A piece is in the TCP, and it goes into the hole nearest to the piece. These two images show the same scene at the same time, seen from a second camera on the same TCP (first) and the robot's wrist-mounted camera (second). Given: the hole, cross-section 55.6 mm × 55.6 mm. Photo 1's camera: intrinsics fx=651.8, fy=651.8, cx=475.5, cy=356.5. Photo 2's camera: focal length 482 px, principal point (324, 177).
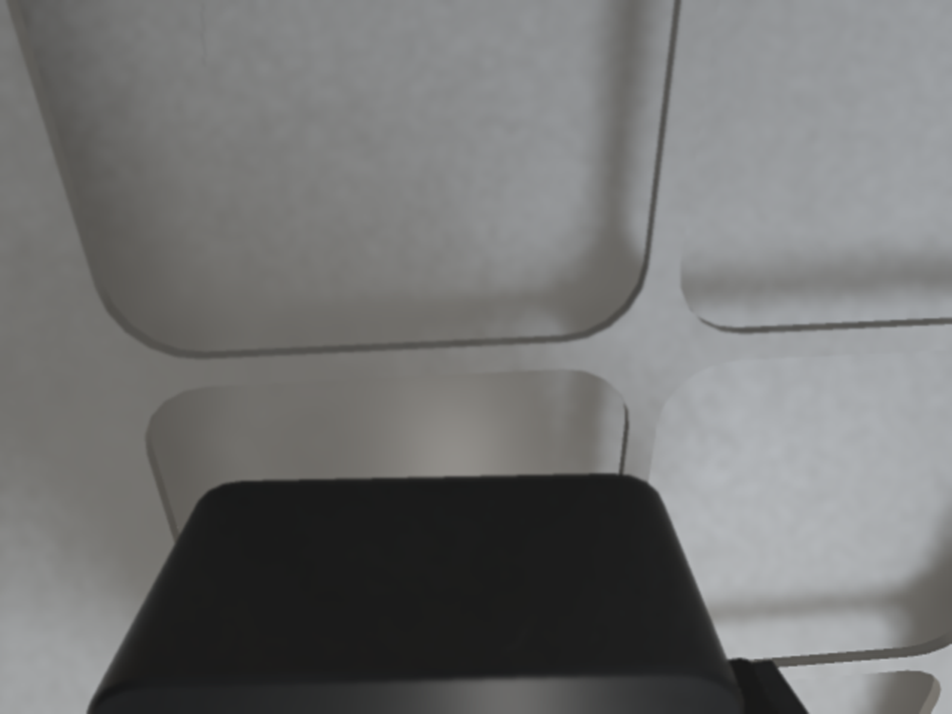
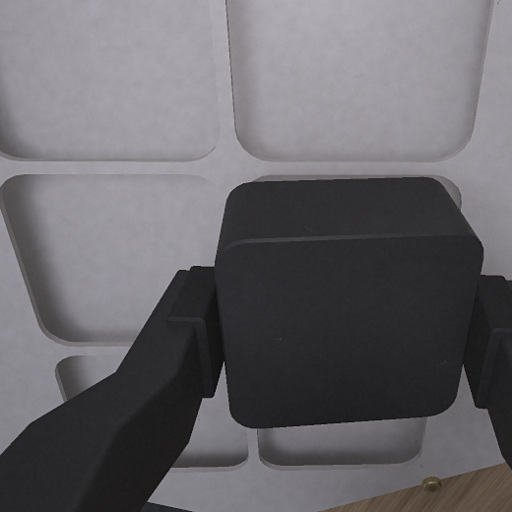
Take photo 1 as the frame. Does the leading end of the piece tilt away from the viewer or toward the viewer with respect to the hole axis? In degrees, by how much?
0°

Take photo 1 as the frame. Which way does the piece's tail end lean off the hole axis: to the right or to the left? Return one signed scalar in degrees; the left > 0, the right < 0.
4

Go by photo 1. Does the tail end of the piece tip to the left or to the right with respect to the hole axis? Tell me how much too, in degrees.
4° left

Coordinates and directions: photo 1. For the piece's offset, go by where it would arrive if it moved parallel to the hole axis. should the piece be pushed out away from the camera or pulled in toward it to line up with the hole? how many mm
pulled in toward the camera, 5.0 mm
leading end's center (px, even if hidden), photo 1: (437, 638)
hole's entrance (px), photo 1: (404, 562)
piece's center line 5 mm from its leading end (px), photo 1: (436, 675)
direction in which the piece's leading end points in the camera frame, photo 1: [-0.02, -0.47, 0.88]
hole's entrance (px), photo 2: (348, 267)
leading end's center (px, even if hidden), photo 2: (336, 270)
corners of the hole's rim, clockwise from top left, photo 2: (238, 174), (466, 174), (439, 343), (250, 345)
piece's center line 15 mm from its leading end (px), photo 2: (343, 312)
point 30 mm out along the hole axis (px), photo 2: (358, 353)
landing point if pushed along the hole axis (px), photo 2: (334, 251)
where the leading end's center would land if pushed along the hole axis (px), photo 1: (435, 588)
